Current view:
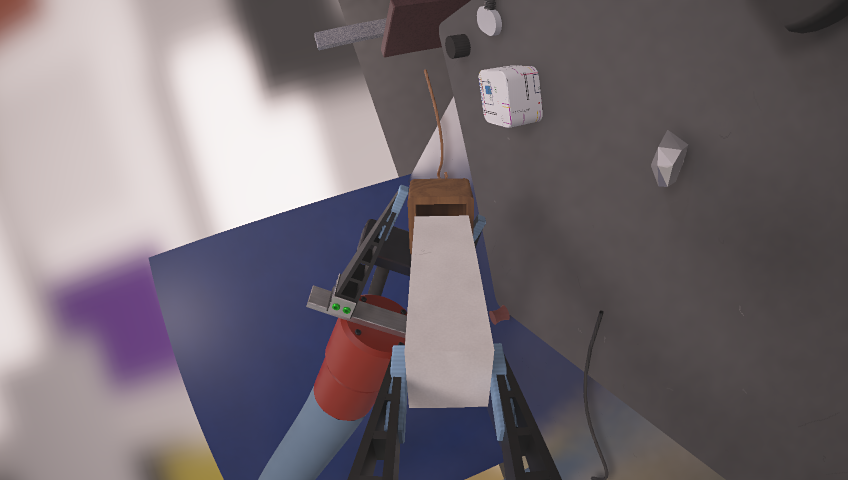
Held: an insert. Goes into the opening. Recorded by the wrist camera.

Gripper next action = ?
It's lined up and straight, so push it straight in.
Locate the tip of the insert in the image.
(441, 239)
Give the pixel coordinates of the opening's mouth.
(441, 227)
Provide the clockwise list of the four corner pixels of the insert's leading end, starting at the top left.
(414, 216), (468, 215), (467, 261), (416, 262)
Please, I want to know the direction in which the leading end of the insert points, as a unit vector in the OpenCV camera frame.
[0.01, -0.47, 0.88]
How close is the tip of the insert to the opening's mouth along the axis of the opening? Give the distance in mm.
15.7 mm
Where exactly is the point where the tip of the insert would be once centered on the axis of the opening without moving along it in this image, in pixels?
(441, 239)
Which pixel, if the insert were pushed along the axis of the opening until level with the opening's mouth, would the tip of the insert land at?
(441, 227)
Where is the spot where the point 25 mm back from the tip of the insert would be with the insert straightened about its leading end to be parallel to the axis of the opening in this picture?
(443, 264)
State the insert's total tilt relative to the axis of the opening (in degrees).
0.0
